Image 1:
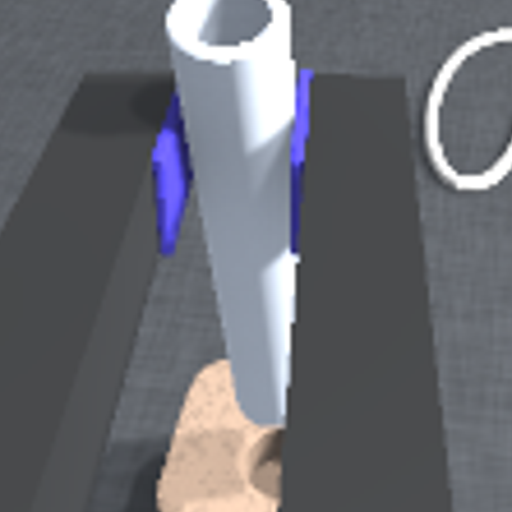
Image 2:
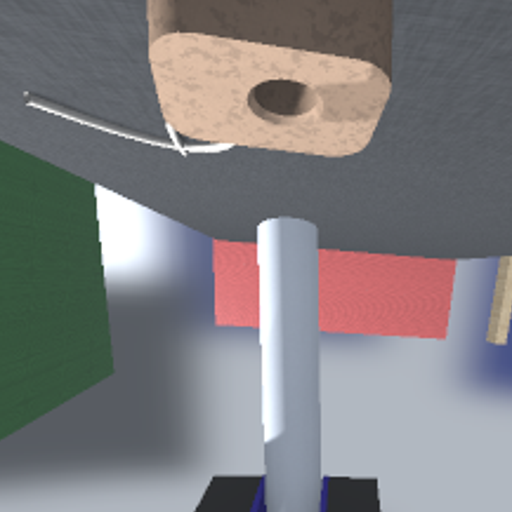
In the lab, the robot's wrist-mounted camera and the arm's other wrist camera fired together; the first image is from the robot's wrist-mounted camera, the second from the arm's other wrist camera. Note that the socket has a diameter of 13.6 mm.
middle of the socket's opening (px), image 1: [282, 460]
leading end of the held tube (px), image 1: [275, 391]
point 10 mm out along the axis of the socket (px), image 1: [280, 435]
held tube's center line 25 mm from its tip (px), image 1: [264, 310]
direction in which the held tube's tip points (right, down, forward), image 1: [0.00, 0.66, 0.75]
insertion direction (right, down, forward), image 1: [-0.02, 0.66, 0.75]
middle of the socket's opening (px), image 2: [285, 104]
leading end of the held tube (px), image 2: [287, 229]
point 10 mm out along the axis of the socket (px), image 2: [285, 154]
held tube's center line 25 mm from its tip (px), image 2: [290, 344]
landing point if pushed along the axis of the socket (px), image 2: [287, 106]
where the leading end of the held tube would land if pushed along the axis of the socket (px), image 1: [280, 456]
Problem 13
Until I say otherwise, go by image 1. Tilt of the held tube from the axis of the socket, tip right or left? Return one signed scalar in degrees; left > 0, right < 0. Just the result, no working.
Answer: -1.3
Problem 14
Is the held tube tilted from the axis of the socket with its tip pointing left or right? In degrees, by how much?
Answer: 1.3° right
